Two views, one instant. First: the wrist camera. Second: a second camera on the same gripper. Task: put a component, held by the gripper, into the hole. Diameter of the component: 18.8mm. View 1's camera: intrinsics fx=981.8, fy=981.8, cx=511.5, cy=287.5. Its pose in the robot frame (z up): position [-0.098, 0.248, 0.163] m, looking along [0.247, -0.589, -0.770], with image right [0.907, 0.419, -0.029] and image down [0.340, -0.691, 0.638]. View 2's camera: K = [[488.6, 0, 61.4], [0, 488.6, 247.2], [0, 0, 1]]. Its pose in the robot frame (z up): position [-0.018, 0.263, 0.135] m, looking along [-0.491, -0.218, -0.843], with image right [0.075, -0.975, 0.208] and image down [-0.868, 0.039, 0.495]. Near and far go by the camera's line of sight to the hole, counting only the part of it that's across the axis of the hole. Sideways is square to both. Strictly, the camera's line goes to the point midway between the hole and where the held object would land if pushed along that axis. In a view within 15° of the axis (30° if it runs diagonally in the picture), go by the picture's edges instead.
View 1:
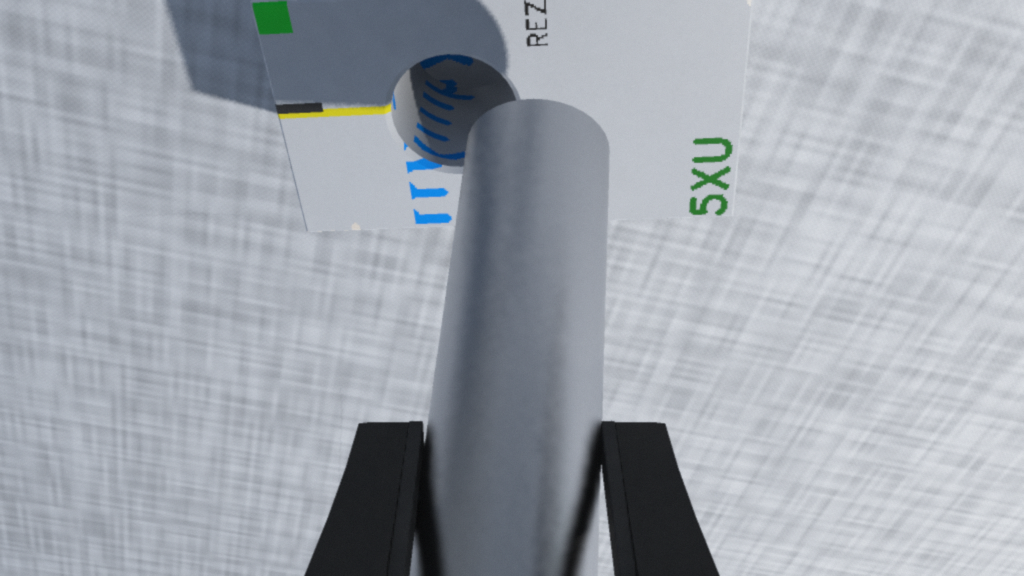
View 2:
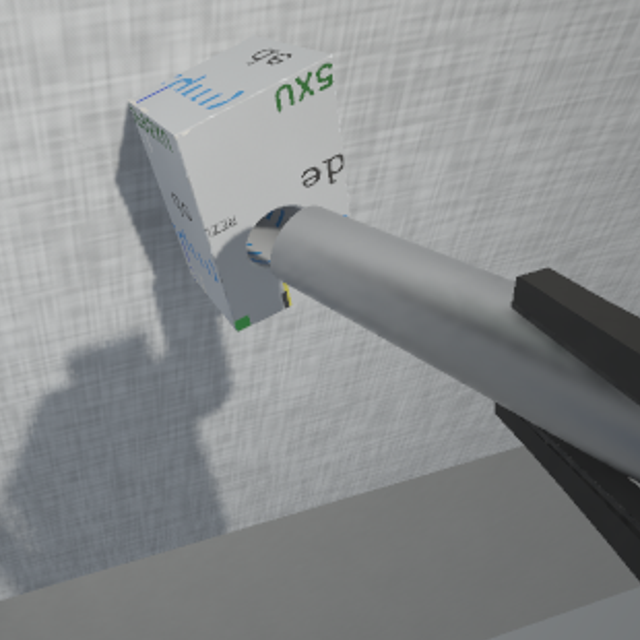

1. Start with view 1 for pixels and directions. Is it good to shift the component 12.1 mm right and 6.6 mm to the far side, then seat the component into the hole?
No. That move goes the wrong way. Tilt the component's rear end 15.8° to the near side, pivoting on its tip. Shift the component 12.1 mm left and 6.6 mm to the far side. Then guide it straight in.
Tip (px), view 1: (538, 150)
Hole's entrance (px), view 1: (454, 115)
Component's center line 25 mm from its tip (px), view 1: (524, 308)
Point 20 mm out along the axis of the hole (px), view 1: (443, 190)
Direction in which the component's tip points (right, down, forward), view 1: [0.08, -0.82, 0.57]
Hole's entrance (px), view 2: (280, 239)
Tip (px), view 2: (300, 244)
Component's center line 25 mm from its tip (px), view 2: (412, 297)
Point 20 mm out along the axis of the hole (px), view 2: (329, 278)
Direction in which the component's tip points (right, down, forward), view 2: [-0.46, -0.41, 0.79]
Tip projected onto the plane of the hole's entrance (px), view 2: (256, 209)
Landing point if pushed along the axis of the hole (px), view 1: (539, 83)
